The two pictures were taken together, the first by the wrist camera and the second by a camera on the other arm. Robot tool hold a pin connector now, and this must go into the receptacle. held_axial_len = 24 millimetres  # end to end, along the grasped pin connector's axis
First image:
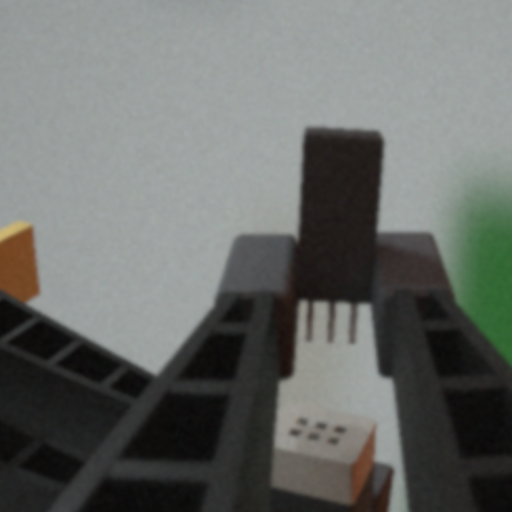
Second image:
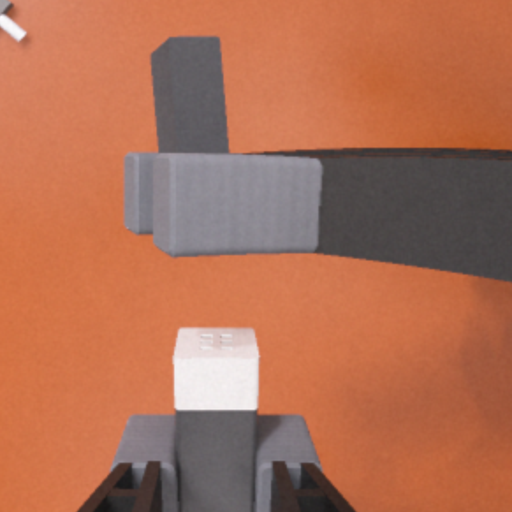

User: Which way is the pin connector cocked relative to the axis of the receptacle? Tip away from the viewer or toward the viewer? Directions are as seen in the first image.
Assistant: Toward

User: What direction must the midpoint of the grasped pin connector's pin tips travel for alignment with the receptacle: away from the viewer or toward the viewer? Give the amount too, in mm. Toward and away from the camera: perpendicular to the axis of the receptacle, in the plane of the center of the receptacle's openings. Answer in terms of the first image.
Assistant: Toward, 1.6 mm

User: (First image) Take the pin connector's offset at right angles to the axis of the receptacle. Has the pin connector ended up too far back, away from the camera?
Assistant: Yes

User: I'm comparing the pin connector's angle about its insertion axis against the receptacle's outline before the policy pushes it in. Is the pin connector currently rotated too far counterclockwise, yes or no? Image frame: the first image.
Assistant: Yes.

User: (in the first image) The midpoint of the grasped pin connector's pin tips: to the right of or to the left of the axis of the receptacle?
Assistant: Right

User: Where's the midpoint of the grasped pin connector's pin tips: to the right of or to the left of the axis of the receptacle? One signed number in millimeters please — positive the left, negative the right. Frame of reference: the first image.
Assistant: -1.5
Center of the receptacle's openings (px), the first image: (318, 430)
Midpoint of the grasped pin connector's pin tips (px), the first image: (330, 337)
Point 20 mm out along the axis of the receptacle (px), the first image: (316, 286)
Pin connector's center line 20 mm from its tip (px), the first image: (341, 171)
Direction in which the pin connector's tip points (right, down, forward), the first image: [-0.06, 0.95, 0.29]
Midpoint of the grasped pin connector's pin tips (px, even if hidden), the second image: (199, 241)
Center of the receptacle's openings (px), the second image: (216, 341)
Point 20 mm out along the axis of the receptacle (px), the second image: (216, 181)
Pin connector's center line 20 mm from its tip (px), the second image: (186, 79)
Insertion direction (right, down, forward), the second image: [0.00, 0.92, 0.40]
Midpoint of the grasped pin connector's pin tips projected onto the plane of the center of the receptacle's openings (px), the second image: (200, 339)
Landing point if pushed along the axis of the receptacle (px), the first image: (330, 423)

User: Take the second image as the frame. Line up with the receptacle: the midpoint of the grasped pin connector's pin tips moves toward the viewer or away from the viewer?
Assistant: Toward
